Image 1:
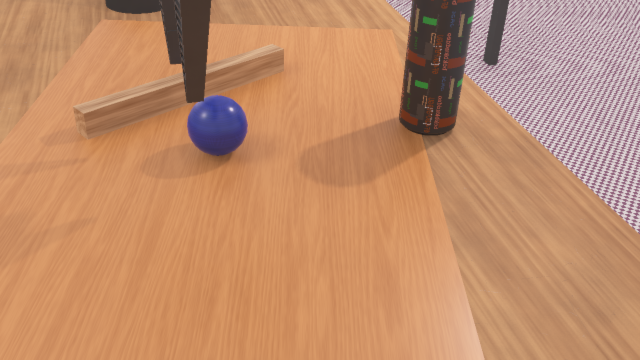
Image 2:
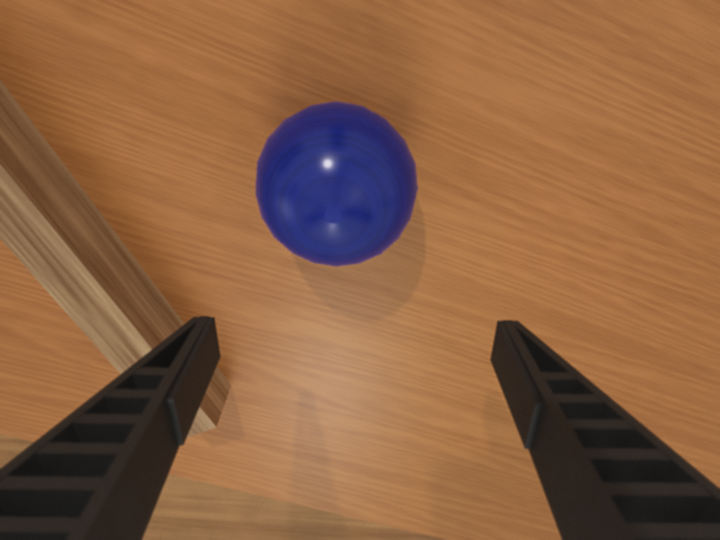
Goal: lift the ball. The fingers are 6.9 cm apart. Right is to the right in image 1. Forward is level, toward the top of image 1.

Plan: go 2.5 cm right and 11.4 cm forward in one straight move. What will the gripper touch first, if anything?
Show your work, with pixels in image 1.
Path of the gripper's tip: [185, 80] to [234, 31]
Height above the table: 7.1 cm to 7.1 cm
Nothing is in the way.
Answer: Nothing
